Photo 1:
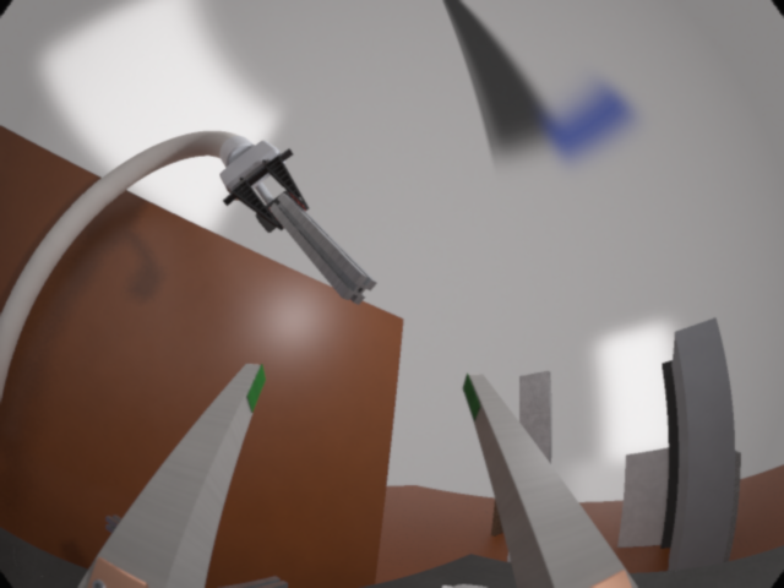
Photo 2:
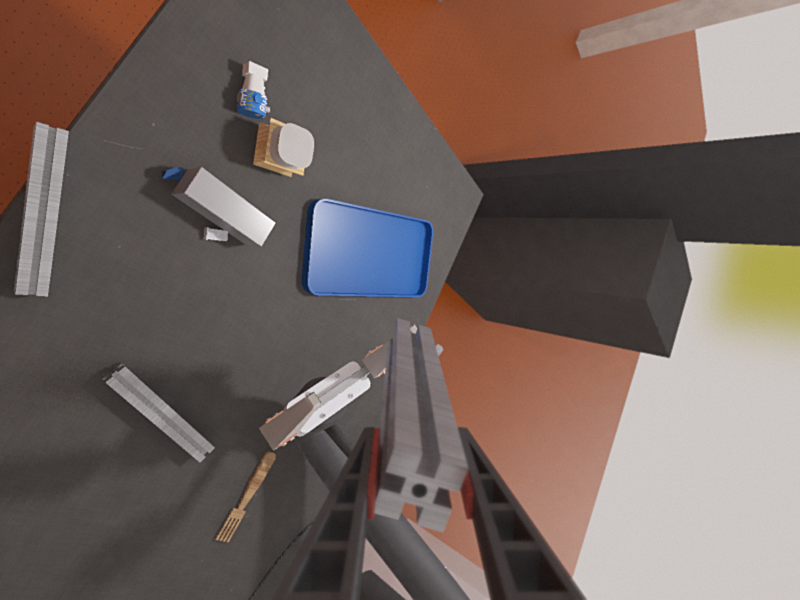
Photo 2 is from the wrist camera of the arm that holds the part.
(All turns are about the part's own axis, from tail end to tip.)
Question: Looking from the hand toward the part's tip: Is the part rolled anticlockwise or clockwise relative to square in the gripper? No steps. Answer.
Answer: clockwise

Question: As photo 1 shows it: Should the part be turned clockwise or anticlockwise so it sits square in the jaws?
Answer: clockwise

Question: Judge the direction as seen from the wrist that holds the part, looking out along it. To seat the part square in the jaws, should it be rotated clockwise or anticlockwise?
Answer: anticlockwise

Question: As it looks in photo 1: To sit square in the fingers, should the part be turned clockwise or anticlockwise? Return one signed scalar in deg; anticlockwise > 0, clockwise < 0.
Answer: -18
